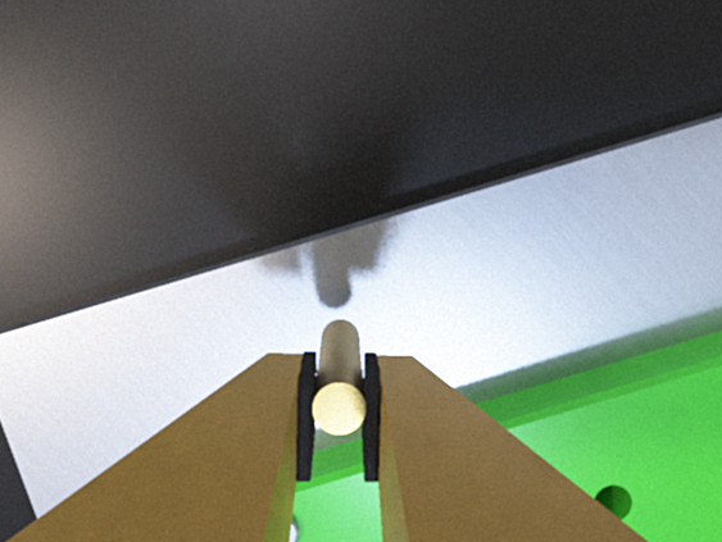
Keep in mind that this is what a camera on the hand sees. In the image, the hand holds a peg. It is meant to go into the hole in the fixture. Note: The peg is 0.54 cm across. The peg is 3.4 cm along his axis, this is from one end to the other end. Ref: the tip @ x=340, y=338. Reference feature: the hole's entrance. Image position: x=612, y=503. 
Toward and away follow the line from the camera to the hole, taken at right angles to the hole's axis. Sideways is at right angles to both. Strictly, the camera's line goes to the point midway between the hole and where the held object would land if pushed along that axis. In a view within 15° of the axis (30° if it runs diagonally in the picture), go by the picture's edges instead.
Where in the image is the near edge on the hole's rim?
x=605, y=486

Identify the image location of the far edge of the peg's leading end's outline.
x=348, y=355

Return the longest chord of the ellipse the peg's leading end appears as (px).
39

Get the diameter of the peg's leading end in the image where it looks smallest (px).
38

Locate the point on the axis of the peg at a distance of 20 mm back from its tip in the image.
x=339, y=374

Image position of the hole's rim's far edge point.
x=619, y=520

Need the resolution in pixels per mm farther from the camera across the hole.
6.6

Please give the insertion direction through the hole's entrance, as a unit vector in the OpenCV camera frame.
[-0.03, -0.14, 0.99]

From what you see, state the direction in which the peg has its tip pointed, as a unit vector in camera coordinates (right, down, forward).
[-0.04, -0.11, 0.99]

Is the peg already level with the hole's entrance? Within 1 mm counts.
yes

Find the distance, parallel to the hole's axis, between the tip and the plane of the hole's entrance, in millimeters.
0 mm

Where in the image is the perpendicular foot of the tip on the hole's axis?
x=613, y=504

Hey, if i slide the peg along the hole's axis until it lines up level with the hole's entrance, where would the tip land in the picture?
x=340, y=337

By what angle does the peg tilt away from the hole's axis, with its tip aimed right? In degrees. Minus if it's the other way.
-1

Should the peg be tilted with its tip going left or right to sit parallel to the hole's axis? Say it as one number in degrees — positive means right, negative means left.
1

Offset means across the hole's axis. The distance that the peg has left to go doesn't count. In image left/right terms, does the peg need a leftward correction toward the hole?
No

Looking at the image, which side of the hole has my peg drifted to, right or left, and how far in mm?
Left, 26 mm

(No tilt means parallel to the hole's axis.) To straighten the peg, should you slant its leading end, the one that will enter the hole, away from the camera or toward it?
toward

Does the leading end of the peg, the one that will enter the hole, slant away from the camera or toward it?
away

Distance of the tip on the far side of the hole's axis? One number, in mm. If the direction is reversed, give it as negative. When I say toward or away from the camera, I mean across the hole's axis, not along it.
-38
